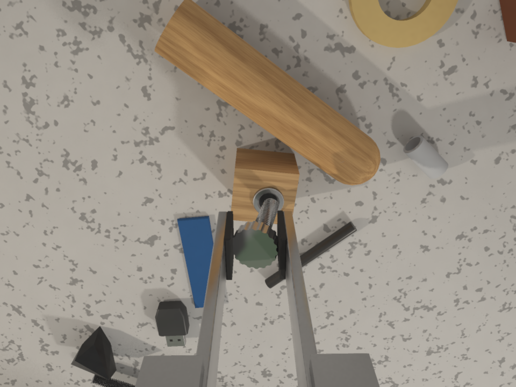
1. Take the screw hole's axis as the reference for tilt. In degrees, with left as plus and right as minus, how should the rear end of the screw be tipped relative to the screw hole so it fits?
-12.6°
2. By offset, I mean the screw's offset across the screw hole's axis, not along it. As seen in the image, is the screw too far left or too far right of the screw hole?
Too far right
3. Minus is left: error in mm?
1.1 mm
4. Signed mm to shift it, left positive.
1.1 mm
